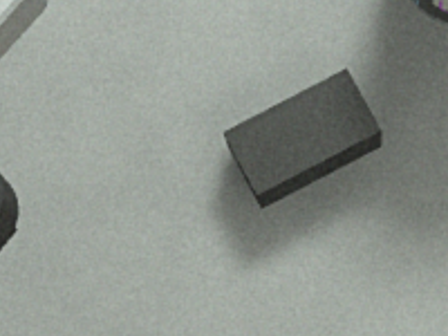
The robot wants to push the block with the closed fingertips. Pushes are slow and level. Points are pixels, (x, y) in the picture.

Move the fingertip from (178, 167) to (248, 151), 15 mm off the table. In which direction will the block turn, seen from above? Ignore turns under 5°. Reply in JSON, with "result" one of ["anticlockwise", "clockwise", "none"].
{"result": "none"}
